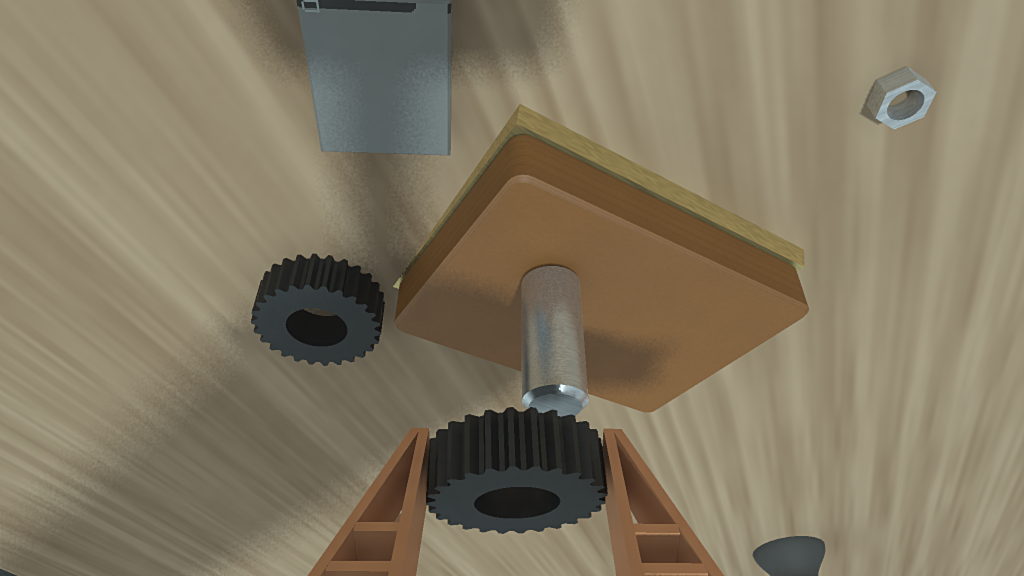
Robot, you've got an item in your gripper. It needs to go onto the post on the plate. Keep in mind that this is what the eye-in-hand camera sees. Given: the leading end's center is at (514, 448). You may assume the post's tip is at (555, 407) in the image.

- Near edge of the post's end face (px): (555, 393)
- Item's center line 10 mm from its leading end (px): (517, 501)
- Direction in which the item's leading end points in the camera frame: [-0.03, -0.79, 0.61]
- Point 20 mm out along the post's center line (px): (559, 509)
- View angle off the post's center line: 61 degrees
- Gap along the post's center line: 8.9 mm
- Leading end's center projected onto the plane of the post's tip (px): (515, 405)
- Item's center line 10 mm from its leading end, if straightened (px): (514, 501)
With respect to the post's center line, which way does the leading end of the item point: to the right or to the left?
Left
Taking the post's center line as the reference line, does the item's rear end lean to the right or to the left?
Right
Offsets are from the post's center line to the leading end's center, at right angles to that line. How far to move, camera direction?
1.1 mm away from the camera.
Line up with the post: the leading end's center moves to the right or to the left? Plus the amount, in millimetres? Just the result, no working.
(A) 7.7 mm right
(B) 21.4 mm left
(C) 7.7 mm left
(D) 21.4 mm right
A
